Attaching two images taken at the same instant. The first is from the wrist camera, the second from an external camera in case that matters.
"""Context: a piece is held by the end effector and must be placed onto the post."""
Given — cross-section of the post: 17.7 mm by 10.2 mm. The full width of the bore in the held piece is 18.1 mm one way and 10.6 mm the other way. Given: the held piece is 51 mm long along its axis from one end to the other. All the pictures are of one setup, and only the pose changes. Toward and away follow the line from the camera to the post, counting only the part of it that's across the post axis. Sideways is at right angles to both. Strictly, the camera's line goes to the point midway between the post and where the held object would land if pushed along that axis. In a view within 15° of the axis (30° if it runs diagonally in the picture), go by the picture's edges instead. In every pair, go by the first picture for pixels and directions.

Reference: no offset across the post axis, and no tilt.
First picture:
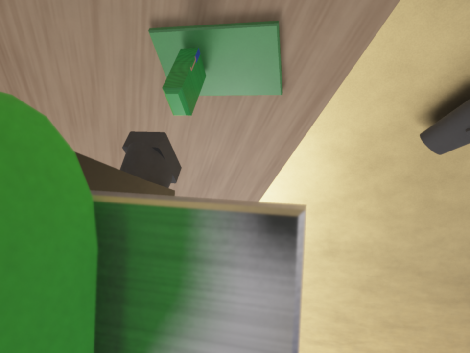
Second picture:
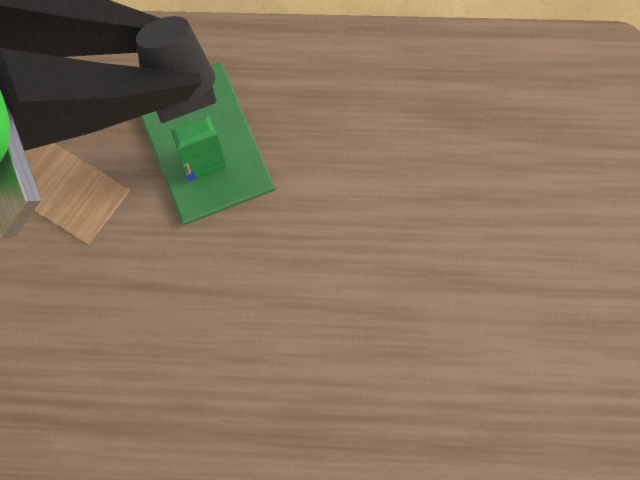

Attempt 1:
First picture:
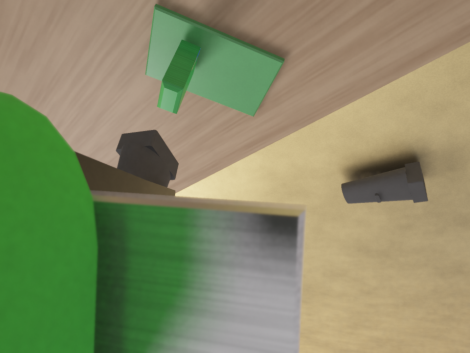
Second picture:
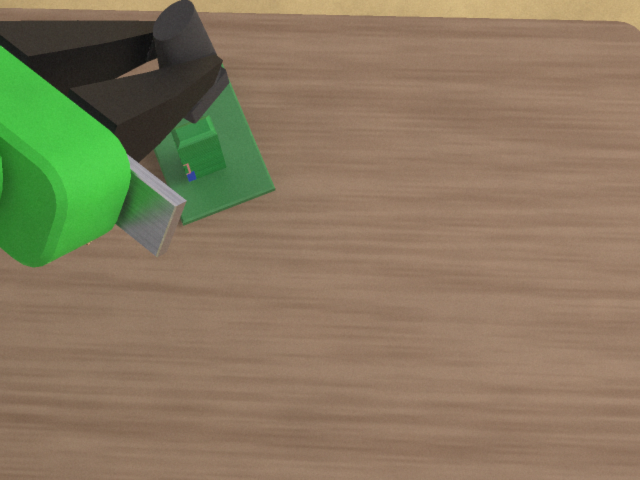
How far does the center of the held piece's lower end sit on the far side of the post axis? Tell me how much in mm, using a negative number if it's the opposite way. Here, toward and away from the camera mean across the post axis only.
5.7

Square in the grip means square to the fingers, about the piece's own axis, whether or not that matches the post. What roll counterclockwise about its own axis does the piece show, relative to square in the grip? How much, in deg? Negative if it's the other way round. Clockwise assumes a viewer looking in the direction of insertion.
5
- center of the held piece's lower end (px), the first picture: [151, 149]

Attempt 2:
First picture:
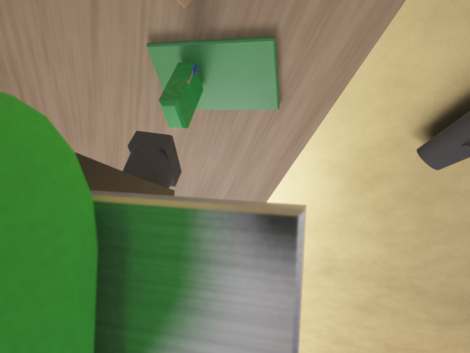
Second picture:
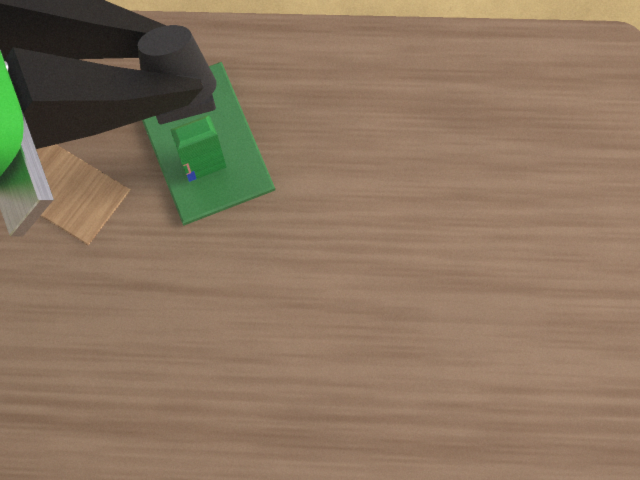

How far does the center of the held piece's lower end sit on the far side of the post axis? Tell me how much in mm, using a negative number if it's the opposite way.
-1.1

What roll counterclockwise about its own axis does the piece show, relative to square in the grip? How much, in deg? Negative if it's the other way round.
-6
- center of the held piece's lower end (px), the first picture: [160, 152]

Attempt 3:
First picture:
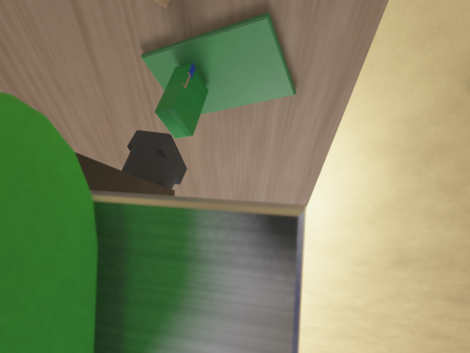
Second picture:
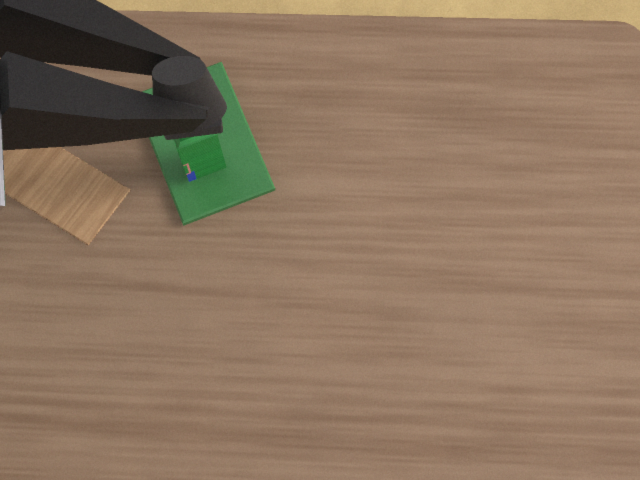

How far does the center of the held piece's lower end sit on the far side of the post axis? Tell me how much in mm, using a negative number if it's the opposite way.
1.8

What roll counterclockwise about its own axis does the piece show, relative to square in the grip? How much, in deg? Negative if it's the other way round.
0
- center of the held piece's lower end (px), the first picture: [163, 150]
